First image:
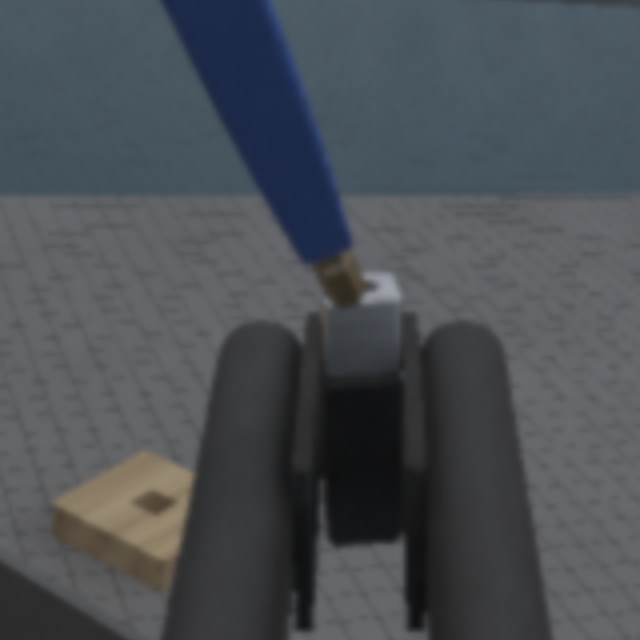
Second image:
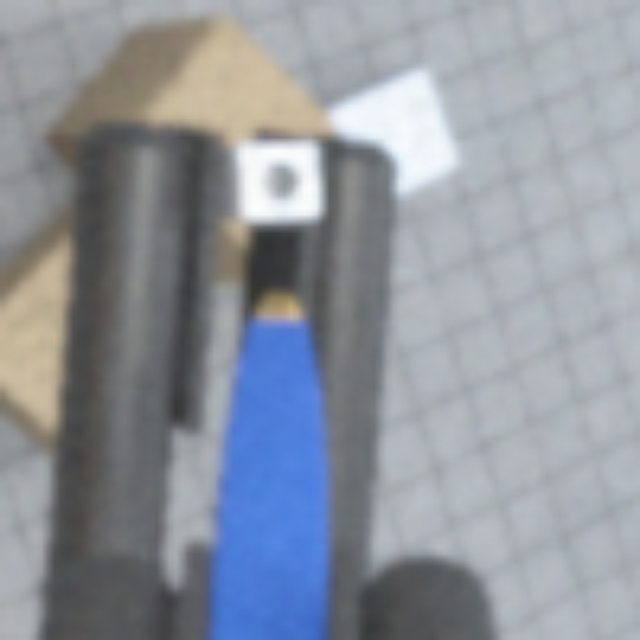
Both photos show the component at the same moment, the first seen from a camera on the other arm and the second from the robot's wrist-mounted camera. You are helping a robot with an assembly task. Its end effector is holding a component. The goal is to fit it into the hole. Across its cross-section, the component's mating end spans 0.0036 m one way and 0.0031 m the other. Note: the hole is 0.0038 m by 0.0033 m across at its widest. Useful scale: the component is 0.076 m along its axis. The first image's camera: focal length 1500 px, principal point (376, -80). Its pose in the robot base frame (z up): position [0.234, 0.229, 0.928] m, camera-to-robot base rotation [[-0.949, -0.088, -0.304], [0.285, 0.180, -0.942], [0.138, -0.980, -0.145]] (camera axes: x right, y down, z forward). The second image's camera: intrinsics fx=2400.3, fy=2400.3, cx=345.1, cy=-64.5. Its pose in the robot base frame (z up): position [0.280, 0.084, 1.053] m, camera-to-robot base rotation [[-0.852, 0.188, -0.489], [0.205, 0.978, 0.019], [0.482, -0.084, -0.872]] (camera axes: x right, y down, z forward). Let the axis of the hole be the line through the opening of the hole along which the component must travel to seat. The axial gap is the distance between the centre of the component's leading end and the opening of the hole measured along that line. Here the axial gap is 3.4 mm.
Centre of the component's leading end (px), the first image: (348, 294)
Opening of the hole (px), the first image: (360, 285)
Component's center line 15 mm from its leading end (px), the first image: (288, 159)
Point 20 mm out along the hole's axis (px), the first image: (357, 69)
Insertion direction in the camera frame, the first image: [0.01, 0.99, 0.14]
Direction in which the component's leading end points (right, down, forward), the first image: [0.30, 0.83, 0.47]
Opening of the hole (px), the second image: (280, 181)
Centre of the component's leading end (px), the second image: (278, 312)
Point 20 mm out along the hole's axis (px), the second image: (367, 179)
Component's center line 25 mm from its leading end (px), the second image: (274, 448)
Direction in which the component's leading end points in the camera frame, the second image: [-0.02, -0.23, 0.97]
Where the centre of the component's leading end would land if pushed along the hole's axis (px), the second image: (264, 310)
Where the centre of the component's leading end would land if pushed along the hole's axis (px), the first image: (348, 333)
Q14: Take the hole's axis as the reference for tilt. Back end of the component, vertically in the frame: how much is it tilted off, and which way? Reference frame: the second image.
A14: 21°, down
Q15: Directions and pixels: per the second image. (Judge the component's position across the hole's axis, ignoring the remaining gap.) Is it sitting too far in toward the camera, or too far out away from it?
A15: Too far in toward the camera
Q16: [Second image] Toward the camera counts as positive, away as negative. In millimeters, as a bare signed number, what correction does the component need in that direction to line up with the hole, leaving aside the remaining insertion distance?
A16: -0.8
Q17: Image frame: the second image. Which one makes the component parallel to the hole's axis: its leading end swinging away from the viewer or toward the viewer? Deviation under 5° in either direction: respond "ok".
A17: Toward
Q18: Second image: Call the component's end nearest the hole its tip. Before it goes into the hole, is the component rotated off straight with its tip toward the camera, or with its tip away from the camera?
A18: It's rotated with its tip away from the camera.
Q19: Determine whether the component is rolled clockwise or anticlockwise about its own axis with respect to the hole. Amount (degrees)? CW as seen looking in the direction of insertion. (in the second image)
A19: Hard to tell from this view: probably between 9° clockwise and 26° anticlockwise. I'd look again from closer, or from another side.
